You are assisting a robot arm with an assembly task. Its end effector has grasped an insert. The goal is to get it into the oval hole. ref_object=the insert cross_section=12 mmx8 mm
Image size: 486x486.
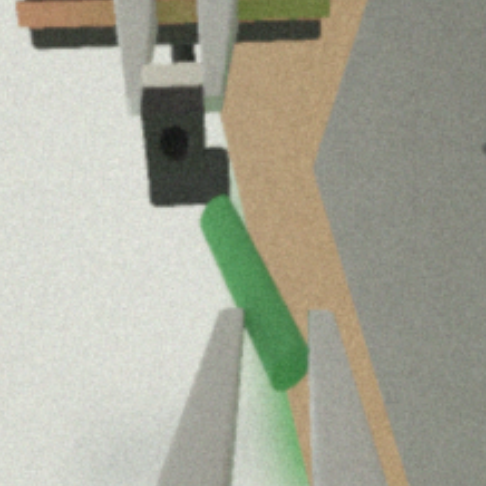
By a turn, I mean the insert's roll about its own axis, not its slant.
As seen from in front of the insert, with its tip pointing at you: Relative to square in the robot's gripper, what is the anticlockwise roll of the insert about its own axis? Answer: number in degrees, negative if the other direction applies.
21.0
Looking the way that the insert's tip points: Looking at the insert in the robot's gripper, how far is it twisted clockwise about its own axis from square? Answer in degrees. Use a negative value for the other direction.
21.0
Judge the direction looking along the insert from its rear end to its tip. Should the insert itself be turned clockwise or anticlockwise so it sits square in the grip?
Anticlockwise
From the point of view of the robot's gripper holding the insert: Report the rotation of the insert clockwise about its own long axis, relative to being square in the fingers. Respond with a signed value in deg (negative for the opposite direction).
21.0
